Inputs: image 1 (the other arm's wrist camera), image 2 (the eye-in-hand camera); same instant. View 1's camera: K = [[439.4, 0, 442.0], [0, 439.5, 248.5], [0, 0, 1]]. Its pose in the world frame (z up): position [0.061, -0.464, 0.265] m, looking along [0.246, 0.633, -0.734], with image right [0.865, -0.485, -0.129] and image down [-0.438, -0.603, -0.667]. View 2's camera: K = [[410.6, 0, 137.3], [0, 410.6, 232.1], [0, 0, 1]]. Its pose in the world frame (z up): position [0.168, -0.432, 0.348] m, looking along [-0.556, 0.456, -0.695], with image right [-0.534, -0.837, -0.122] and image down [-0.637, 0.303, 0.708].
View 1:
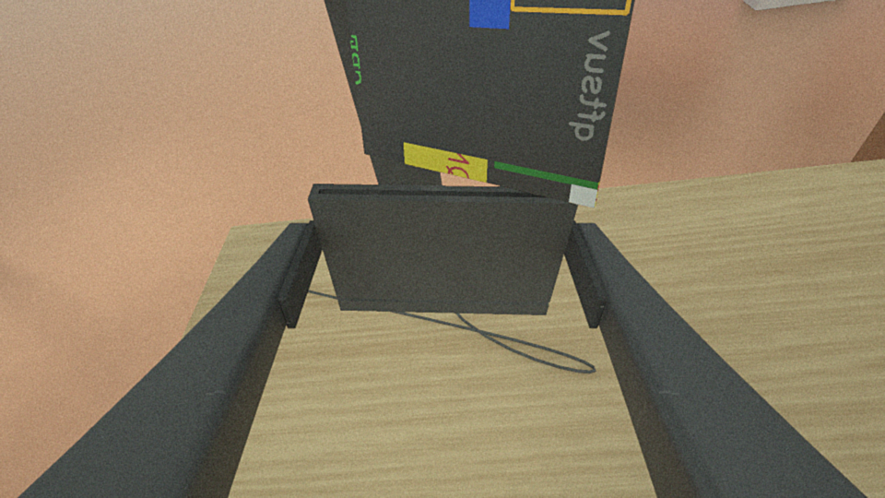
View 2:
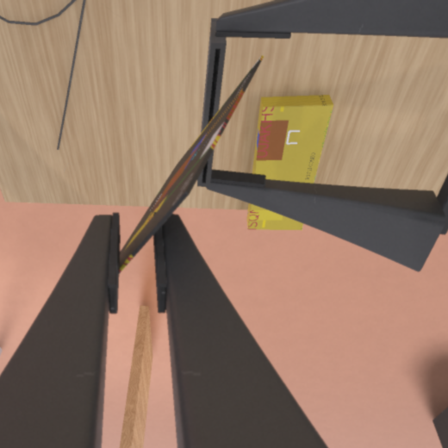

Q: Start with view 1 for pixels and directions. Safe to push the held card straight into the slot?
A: No. Tilt the held card's tail end 14 deg toward the viewer, pivoting on its tip. Turn it 30 deg anticlockwise, as seen from its tail end. Move the held card 5 mm to the left and 1 mm away from the viewer. Then push it straight in.
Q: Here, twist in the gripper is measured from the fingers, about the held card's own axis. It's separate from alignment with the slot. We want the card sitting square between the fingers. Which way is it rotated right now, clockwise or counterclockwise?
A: Right now it's rotated clockwise, by 30°.
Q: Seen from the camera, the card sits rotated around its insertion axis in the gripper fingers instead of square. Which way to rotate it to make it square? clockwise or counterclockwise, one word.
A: counterclockwise
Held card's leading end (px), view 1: (464, 177)
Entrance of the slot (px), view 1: (442, 193)
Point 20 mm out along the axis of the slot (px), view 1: (441, 110)
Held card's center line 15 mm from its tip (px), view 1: (465, 104)
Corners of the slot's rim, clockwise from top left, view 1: (322, 188), (564, 192), (565, 198), (320, 193)
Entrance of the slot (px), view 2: (210, 123)
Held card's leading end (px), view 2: (214, 117)
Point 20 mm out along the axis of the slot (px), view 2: (209, 146)
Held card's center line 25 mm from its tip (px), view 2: (196, 147)
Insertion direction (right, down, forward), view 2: [0.14, -0.61, 0.78]
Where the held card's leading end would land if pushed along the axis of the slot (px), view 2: (214, 111)
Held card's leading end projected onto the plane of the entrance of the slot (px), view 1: (463, 197)
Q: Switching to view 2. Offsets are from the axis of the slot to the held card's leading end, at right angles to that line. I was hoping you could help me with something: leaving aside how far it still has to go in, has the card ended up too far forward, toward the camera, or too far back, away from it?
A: forward
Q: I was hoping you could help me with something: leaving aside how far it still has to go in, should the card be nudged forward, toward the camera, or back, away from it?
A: back
